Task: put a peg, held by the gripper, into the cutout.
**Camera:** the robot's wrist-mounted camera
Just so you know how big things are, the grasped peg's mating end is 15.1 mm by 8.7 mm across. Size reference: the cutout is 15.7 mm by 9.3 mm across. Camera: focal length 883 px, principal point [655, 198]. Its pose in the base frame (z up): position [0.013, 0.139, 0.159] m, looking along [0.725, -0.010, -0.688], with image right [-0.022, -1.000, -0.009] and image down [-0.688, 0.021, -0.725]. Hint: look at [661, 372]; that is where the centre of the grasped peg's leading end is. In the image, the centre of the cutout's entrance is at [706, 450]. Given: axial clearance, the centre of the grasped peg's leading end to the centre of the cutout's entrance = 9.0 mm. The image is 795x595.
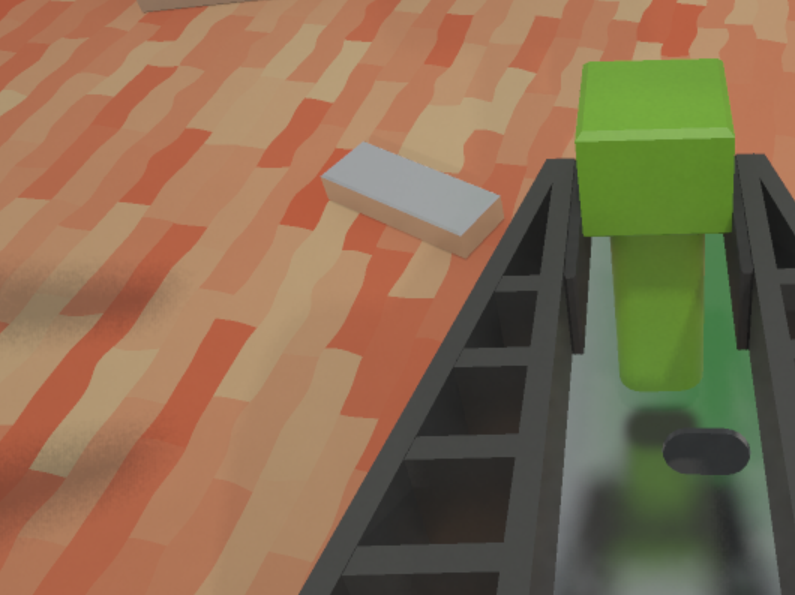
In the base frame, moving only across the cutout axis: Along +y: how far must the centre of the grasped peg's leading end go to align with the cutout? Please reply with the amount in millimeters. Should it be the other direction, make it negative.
-8
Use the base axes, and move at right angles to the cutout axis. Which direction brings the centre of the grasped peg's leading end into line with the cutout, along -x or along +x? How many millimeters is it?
-x, 11 mm
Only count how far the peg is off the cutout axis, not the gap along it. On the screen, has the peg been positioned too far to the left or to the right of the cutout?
It has been positioned too far to the left.
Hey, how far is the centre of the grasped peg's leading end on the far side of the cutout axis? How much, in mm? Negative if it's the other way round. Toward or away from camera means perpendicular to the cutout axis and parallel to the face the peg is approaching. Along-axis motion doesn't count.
10
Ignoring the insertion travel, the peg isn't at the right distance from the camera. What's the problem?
It's too far from the camera.
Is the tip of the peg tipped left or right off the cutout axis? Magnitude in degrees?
Right, 1 degree
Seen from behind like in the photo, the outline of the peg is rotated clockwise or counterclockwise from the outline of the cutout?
counterclockwise
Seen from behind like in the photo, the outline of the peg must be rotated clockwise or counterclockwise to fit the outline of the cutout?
clockwise
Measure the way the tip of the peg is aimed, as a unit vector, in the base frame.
[-0.11, -0.01, -0.99]
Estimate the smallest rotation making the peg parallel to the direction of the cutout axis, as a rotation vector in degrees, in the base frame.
[1, -6, 0]
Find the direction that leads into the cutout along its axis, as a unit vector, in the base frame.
[0.00, 0.00, -1.00]
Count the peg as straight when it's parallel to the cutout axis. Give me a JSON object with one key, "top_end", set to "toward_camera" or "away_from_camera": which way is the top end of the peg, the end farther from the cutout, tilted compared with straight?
{"top_end": "away_from_camera"}
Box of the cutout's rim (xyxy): [663, 427, 750, 475]
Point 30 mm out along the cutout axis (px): [712, 348]
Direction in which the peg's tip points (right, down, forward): [0.02, 0.80, 0.60]
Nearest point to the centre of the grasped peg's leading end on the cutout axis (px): [708, 423]
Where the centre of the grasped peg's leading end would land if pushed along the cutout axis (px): [661, 400]
